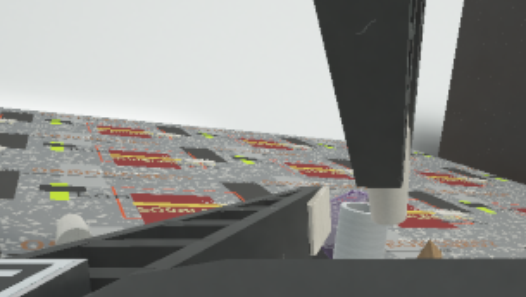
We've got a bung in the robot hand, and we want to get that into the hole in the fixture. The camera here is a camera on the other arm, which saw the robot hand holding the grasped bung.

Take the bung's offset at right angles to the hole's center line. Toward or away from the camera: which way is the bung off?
Toward the camera
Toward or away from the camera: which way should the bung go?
Away from the camera
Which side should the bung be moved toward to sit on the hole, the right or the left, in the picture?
left
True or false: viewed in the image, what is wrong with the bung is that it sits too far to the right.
True
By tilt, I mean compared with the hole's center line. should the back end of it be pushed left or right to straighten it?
right
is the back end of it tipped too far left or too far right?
left
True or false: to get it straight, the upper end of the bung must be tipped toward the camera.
False
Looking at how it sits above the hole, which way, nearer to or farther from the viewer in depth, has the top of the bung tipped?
Toward the viewer
